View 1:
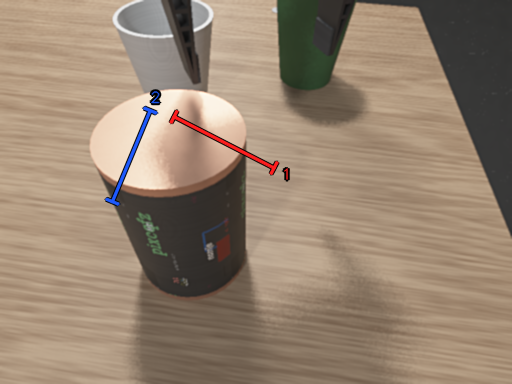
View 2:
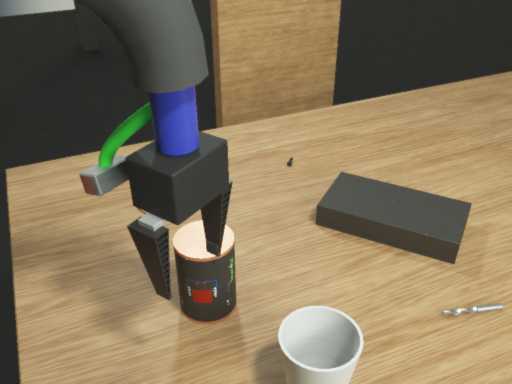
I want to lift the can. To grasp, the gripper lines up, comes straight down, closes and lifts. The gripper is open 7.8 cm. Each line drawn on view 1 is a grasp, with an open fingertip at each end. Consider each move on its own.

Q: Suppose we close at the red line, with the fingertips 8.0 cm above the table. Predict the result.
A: It slips out as the fingers close.

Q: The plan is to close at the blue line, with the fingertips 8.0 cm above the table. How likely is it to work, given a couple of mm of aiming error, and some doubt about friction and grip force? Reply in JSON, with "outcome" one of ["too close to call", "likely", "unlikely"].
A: {"outcome": "unlikely"}
